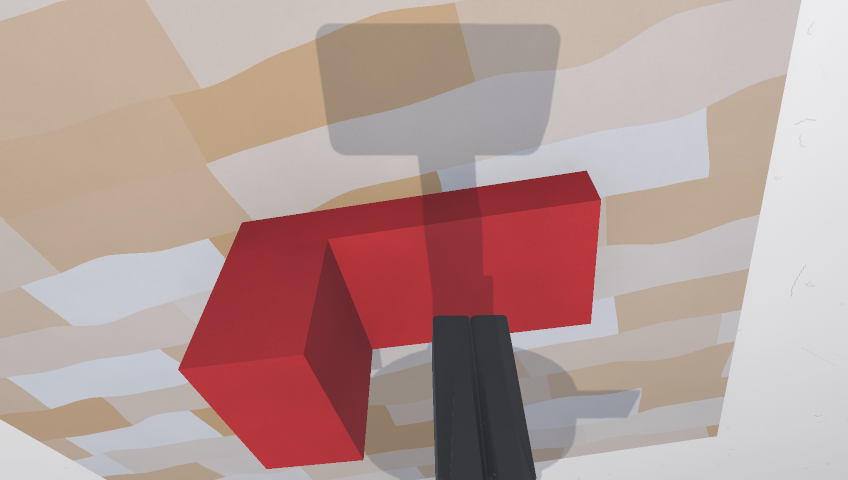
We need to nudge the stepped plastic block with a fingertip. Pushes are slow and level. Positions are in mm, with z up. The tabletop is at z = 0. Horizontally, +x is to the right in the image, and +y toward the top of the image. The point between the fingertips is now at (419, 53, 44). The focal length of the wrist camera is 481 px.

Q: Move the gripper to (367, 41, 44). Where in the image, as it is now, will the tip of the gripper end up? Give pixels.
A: (275, 369)

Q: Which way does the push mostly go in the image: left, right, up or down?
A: left

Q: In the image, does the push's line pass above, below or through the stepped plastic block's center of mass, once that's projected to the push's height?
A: Above it

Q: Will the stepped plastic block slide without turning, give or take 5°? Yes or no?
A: No

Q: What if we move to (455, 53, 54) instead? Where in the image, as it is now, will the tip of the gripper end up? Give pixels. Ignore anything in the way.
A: (621, 369)

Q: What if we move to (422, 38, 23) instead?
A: (468, 314)
